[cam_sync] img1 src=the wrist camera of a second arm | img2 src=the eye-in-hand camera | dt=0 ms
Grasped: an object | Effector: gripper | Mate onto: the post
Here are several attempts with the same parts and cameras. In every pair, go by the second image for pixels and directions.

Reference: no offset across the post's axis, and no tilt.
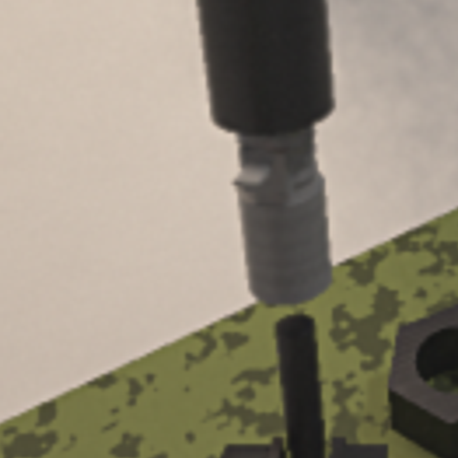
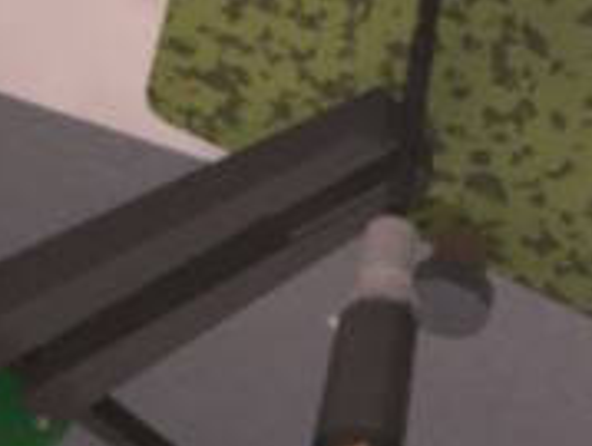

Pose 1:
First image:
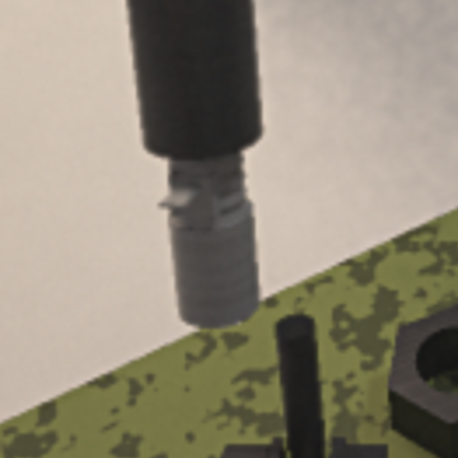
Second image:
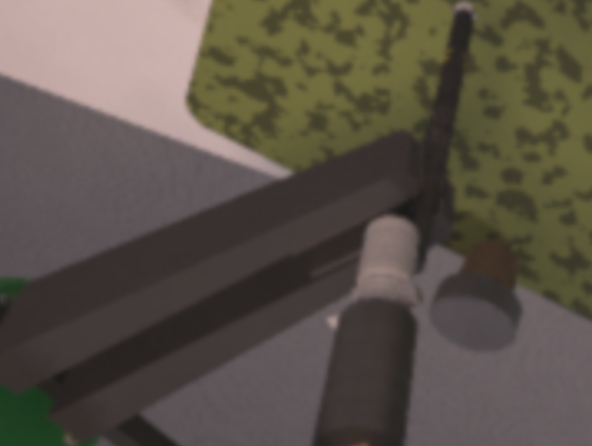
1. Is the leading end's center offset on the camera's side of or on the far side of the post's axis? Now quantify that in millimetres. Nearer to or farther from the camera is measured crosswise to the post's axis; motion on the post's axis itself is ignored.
camera's side, 8.7 mm
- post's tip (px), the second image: x=412, y=266
